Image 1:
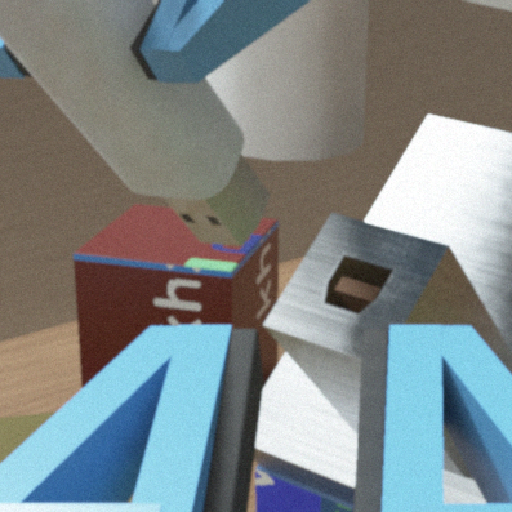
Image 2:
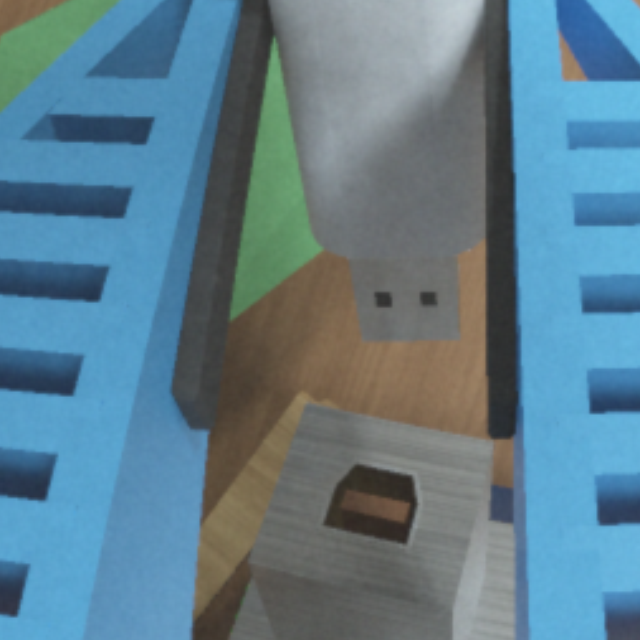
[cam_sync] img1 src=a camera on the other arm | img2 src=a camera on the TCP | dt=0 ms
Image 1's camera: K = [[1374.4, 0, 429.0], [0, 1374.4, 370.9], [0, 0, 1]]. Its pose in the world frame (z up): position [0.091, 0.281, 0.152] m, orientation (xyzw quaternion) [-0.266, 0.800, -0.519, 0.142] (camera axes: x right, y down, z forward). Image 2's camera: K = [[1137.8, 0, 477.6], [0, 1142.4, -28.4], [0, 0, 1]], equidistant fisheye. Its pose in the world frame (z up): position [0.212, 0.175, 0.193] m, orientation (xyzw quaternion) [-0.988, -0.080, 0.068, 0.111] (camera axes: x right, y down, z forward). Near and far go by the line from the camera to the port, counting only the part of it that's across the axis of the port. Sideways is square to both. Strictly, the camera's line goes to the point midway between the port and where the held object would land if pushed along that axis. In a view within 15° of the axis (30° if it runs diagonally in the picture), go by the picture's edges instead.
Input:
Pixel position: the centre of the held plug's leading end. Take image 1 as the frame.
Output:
x=231, y=219
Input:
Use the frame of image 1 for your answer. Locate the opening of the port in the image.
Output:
x=355, y=285
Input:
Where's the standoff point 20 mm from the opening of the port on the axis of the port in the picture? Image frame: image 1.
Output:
x=292, y=198
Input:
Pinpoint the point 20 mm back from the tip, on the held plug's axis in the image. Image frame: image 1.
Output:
x=153, y=117
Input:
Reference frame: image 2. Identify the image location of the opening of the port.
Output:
x=374, y=502
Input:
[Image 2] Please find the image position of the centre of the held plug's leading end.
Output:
x=413, y=308
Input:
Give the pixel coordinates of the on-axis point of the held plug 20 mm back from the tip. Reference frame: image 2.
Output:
x=393, y=133
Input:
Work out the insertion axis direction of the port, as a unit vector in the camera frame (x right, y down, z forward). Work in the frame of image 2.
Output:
[-0.02, 0.80, 0.60]
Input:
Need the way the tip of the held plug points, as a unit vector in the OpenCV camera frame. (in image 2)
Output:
[0.03, 0.82, 0.57]
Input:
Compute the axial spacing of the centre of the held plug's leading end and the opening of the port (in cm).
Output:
2.42
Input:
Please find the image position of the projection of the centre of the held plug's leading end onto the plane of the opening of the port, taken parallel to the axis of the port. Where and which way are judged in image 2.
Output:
x=417, y=449
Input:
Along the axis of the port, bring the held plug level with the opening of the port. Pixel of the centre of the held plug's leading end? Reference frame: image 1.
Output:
x=314, y=323
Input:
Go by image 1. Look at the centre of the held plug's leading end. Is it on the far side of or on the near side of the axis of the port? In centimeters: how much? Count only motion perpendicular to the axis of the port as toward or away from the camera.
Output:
0.10 cm to the near side
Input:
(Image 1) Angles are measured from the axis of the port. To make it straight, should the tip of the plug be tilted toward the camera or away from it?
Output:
The tip should be tilted 4° toward the camera.
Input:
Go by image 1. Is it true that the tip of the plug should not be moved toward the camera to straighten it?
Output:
No
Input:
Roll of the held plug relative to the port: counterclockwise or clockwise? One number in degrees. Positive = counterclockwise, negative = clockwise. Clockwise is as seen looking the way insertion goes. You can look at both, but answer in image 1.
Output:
+12
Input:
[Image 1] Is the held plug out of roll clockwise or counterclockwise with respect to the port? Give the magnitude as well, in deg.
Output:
12° counterclockwise
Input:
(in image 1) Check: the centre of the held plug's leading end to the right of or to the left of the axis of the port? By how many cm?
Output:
0.73 cm left
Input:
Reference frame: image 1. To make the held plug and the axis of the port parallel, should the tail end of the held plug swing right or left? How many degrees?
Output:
1° left
